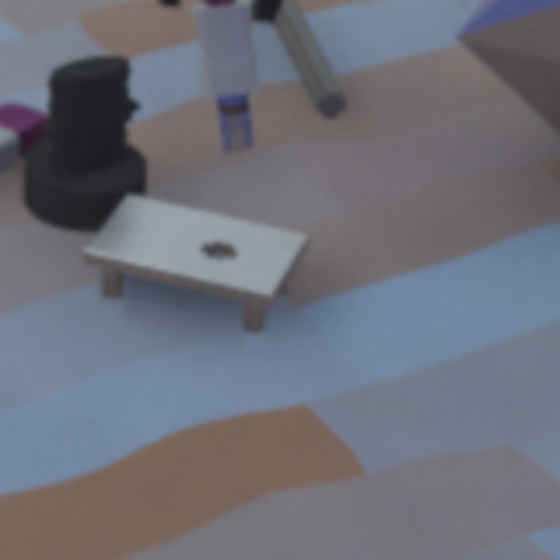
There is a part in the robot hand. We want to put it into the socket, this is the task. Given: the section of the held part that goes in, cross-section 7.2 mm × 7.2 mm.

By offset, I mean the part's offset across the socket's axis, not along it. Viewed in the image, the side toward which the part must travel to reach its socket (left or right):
Left
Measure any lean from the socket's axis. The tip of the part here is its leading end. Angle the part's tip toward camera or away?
away
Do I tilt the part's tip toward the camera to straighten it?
No.
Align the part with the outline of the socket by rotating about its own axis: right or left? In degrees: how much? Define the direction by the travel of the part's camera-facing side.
Hard to tell from this view: somewhere between 30° left and 22° right. I'd look again from closer, or from another side.
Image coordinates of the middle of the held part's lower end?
[238, 148]
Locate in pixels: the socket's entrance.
[219, 250]
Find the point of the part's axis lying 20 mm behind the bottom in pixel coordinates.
[228, 63]
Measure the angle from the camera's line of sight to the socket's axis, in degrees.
59
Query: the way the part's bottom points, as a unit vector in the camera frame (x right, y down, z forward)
[0.13, 0.99, 0.12]
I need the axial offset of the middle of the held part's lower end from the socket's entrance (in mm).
27.2
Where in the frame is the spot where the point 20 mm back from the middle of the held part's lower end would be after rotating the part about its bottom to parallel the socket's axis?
[244, 71]
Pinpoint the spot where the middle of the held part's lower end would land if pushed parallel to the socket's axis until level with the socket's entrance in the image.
[231, 251]
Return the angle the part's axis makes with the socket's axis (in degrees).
20
